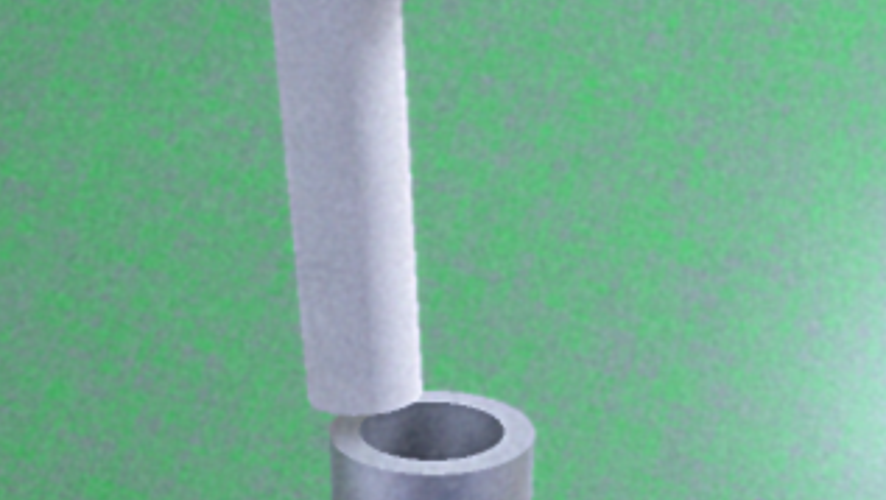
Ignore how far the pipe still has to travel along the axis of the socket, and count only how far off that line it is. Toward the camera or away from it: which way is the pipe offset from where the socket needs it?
Away
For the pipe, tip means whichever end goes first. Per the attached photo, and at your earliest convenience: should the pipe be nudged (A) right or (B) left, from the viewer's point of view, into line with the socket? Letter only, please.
A
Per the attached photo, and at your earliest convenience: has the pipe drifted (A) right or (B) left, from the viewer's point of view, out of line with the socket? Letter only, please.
B
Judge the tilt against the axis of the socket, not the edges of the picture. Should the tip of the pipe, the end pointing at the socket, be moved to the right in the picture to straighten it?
No
